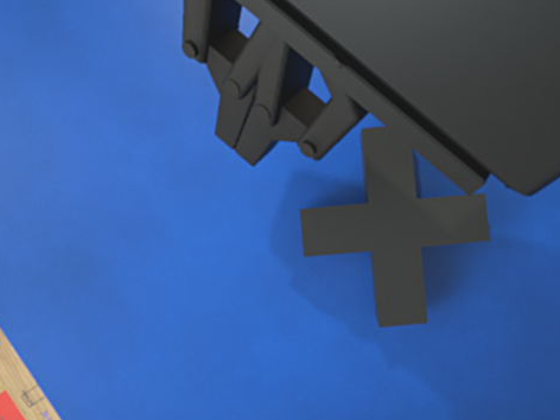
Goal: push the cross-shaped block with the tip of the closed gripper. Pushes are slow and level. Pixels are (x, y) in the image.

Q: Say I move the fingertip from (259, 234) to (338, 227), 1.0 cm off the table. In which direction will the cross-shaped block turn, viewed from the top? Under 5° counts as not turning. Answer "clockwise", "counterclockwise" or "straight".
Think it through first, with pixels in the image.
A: In the image, it goes mostly right.
The center of mass is at (392, 224).
The push's line passes through the center of mass.
Pushing right, through the center of mass, slides it with almost no turn.
Answer: straight
